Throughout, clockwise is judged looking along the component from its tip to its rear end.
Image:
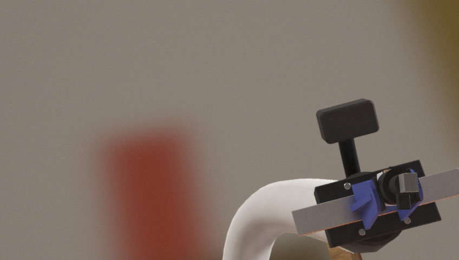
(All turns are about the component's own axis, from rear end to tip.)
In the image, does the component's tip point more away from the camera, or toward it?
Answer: Toward
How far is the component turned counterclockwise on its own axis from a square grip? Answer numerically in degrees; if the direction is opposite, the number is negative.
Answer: -13
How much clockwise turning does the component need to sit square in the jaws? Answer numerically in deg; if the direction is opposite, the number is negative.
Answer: -13
